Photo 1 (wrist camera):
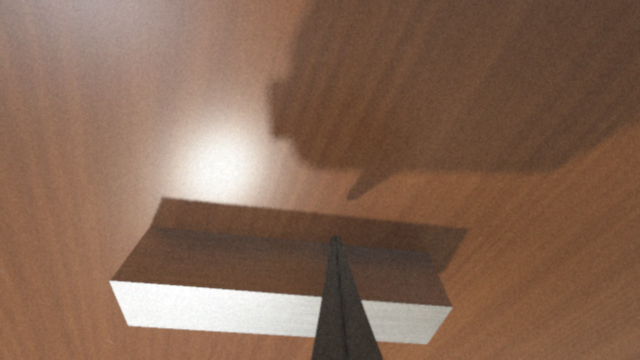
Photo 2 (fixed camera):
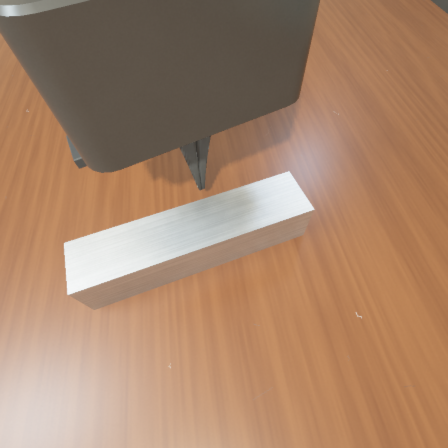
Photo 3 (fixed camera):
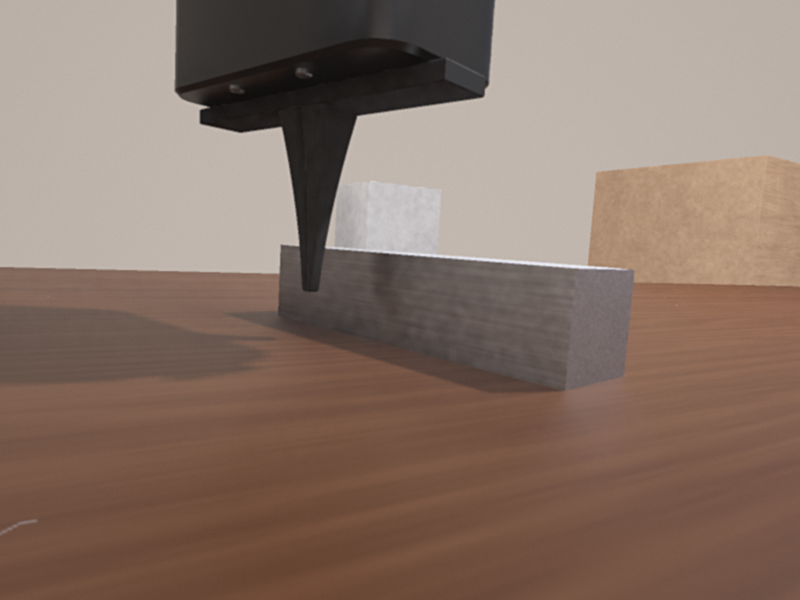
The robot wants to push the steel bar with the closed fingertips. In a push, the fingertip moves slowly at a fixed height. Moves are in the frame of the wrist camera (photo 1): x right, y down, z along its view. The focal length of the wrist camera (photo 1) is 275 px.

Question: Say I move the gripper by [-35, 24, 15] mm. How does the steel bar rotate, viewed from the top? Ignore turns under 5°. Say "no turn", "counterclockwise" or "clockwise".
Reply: counterclockwise
